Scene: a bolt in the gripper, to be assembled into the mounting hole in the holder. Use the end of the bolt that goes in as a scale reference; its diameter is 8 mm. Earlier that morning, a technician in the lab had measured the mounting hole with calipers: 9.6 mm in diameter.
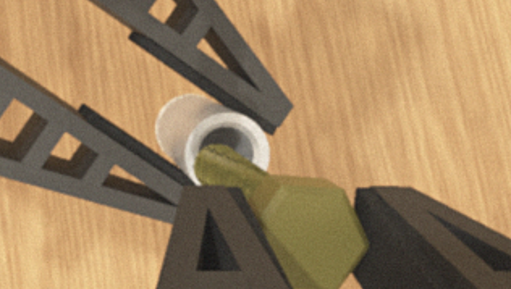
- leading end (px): [216, 166]
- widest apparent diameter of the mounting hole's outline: 56 px
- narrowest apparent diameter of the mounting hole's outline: 55 px
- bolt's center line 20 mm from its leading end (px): [247, 192]
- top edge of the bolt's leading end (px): [216, 144]
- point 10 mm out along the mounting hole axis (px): [242, 165]
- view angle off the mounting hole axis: 17°
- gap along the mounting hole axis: 3.7 mm
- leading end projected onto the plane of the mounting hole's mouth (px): [211, 162]
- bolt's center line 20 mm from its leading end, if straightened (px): [247, 192]
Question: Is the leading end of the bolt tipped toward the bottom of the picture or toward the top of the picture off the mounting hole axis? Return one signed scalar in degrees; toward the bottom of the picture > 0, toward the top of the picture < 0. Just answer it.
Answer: 0
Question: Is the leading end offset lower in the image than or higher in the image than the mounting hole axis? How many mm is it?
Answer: lower, 1.4 mm
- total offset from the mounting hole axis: 3.0 mm
